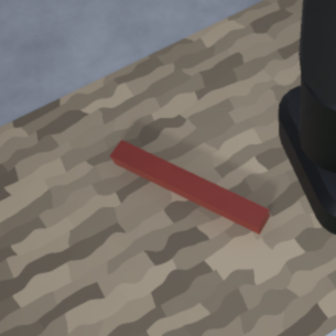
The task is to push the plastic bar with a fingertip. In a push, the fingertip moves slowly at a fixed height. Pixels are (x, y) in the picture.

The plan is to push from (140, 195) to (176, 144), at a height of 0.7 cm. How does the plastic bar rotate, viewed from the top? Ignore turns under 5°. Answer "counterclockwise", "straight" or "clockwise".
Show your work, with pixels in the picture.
In the picture, it goes mostly up.
The center of mass is at (188, 185).
The push's line passes left of the center of mass.
Pushing up, left of the center of mass, turns it clockwise.
Answer: clockwise
